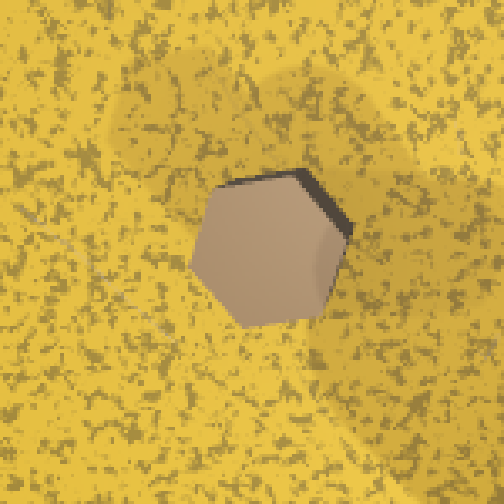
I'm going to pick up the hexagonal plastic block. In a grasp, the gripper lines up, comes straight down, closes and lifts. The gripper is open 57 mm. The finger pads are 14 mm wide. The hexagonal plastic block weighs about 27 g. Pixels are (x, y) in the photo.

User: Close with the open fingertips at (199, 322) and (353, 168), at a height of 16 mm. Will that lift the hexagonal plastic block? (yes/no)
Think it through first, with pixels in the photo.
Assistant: Way in: clear.
The fingers overlap it by 12 mm from their tips.
Width at the pads: 34 mm
Once gripped, the pads press on it head-on.
Weight: about 27 g
Center of mass: (275, 245), 0 mm horizontally from the middle of where it's gripped
The pads can hold that.
Answer: yes
